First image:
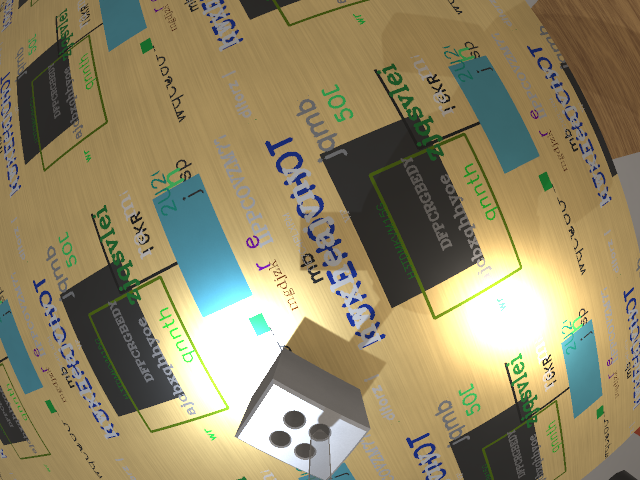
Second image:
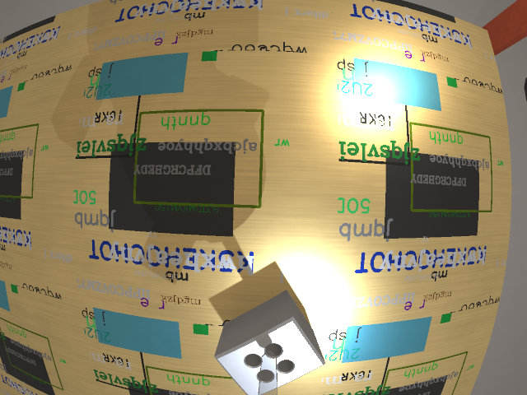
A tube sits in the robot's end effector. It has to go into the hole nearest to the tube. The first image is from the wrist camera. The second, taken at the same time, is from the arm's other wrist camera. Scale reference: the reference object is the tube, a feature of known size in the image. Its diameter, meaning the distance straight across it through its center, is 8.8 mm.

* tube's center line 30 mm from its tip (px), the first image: (319, 466)

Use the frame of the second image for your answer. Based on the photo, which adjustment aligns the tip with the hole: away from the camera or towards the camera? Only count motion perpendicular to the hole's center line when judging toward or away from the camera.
away

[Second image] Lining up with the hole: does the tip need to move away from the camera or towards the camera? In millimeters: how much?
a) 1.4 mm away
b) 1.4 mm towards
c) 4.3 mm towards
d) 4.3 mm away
a
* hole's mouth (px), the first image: (319, 432)

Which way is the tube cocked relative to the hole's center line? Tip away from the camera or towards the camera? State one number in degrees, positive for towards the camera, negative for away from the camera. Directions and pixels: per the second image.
-1.1

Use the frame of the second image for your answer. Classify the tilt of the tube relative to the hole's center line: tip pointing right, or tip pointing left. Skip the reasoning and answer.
right
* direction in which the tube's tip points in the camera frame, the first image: [0.00, 0.04, 1.00]
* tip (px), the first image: (319, 431)
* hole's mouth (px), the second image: (273, 351)
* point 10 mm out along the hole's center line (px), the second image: (274, 359)
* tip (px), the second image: (269, 352)
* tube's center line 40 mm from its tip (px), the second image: (267, 394)
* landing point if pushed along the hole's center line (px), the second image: (269, 349)
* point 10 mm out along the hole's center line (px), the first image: (319, 443)
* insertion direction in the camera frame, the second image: [0.00, 0.00, 1.00]
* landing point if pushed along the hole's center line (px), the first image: (319, 427)
